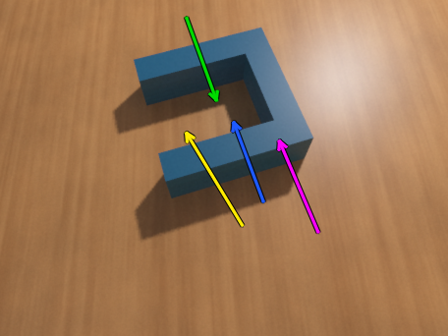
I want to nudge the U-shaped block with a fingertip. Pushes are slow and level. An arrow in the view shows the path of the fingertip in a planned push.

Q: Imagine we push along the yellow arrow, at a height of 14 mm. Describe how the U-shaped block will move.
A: It slides, and turns clockwise by about 35° (seen from above).

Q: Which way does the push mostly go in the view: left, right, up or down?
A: up

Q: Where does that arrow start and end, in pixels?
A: From (242, 225) to (186, 133)
